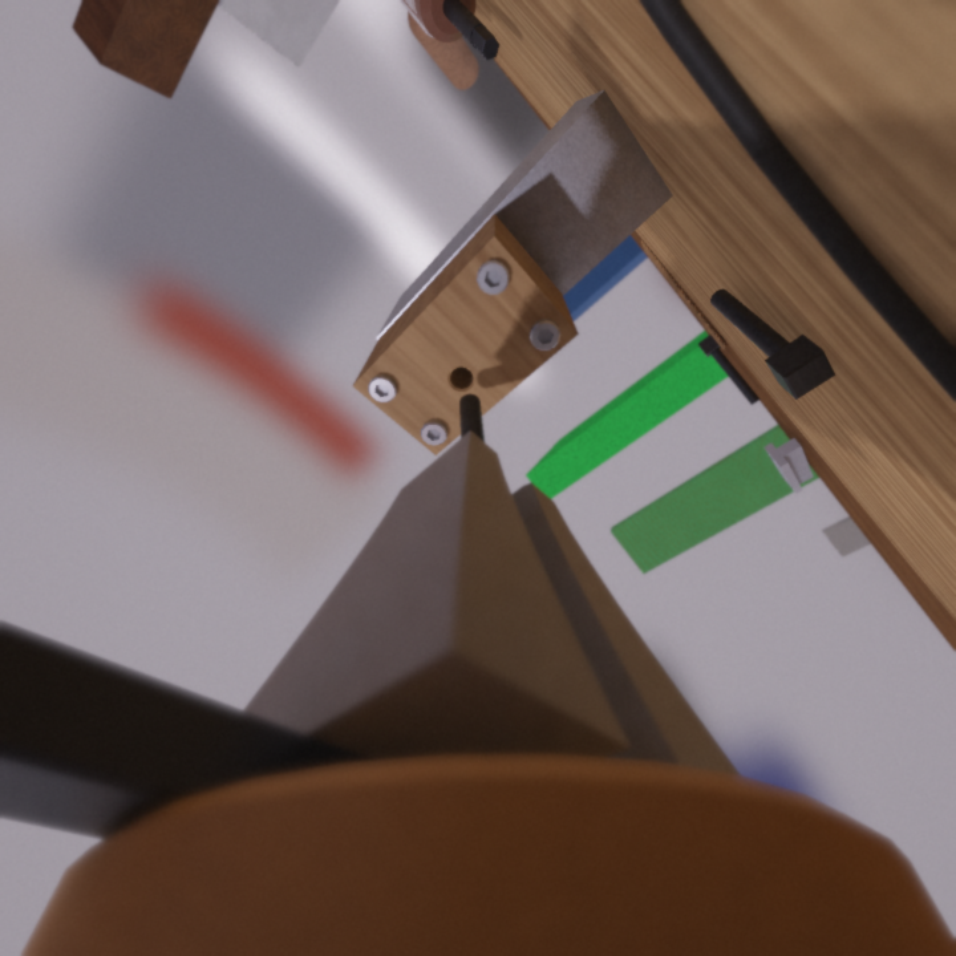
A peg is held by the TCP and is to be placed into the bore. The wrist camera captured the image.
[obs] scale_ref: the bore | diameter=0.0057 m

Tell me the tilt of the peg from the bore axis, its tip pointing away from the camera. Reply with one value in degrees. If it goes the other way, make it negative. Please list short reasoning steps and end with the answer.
Tip at x=469, y=402
10 mm back along its center line: x=471, y=427
If it were straight, that would be at x=467, y=423
The difference has a component of 3.6 px away from the camera
At about 4.08 px/mm, that's 3.6 / 4.08 = 0.9 mm
Its tail end leans asin(0.9 / 10) = 5° that way, so its tip points toward the camera
So: -5
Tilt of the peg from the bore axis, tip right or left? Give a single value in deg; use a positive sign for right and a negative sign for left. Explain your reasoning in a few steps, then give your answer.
Tip at x=469, y=402
10 mm back along its center line: x=471, y=427
If it were straight, that would be at x=467, y=423
The difference has a component of 4.5 px right
At about 4.67 px/mm, that's 4.5 / 4.67 = 1.0 mm
Its tail end leans asin(1.0 / 10) = 6° that way, so its tip points left
So: -6
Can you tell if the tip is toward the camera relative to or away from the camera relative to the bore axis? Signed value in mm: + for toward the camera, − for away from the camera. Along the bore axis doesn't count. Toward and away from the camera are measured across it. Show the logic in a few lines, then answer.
Tip at x=469, y=402, bore at x=461, y=379
Gap along the axis ≈ 8.6 mm
Pushed straight in, it lands at x=471, y=386
Its miss has a component of 6.2 px away from the camera
Scale that way ≈ 3.8 px/mm
Offset = 6.2 / 3.8 = 1.6 mm
So: -1.6
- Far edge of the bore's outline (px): x=460, y=389
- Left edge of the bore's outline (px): x=449, y=377
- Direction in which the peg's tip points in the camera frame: [-0.06, -0.66, 0.75]
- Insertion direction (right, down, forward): [0.03, -0.58, 0.81]
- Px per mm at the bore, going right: 4.1
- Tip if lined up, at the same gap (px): x=459, y=394
